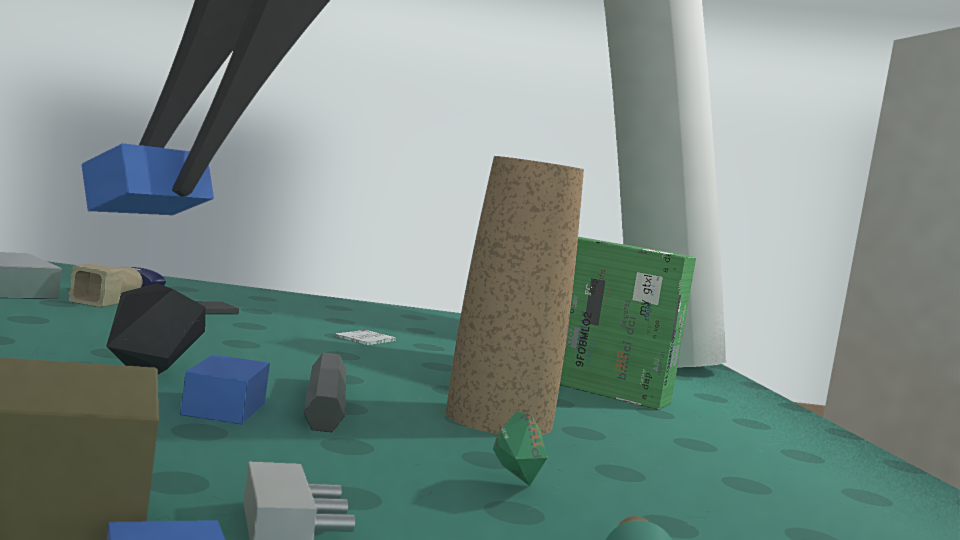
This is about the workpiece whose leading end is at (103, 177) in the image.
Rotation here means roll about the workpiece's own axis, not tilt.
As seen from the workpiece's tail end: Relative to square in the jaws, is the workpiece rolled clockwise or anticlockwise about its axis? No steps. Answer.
Clockwise
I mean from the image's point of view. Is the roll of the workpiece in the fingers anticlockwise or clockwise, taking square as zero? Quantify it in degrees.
16° anticlockwise
